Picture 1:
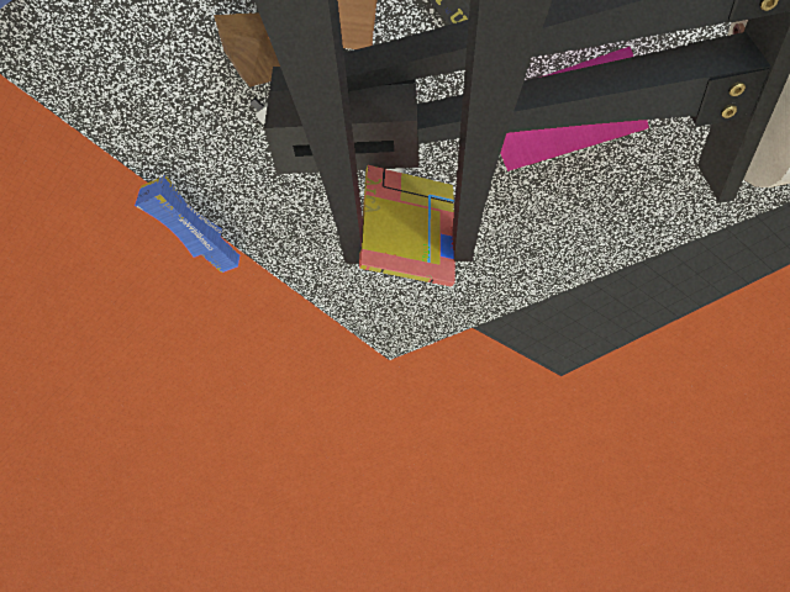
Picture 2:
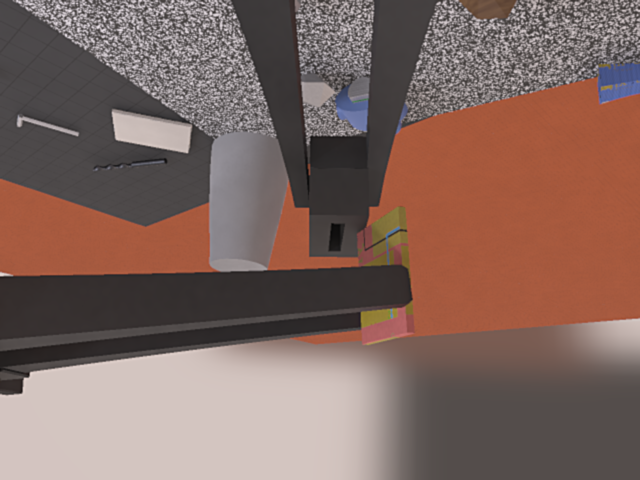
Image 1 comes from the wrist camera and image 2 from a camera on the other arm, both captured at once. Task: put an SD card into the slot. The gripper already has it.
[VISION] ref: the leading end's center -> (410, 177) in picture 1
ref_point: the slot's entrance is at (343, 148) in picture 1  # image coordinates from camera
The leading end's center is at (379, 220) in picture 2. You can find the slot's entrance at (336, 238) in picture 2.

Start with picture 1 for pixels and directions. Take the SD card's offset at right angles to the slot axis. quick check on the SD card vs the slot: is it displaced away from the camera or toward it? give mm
away from the camera, 9.5 mm
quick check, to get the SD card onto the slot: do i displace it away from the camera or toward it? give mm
toward the camera, 9.5 mm
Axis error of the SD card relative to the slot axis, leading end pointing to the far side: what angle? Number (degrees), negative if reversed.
-2
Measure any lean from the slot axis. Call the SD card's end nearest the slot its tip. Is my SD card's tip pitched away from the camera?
No.
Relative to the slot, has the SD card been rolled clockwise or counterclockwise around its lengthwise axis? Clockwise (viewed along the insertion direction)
clockwise
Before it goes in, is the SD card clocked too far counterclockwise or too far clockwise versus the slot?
clockwise
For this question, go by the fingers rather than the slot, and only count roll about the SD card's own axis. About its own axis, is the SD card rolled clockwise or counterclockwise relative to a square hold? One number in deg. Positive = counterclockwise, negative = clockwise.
-19
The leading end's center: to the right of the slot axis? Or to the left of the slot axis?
right
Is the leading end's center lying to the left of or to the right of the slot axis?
right
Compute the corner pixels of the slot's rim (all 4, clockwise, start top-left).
(292, 145), (393, 140), (394, 151), (295, 156)
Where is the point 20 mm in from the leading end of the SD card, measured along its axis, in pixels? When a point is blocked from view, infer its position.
(408, 236)
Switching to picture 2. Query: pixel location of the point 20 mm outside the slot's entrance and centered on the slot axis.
(336, 304)
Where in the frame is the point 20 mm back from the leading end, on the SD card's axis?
(383, 293)
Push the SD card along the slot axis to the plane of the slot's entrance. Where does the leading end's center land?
(379, 219)
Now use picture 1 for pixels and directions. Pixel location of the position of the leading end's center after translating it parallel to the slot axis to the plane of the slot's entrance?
(410, 175)
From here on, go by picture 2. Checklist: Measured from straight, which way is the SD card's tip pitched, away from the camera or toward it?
The tip is pitched 2° toward the camera.
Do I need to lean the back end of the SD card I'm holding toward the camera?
Yes.
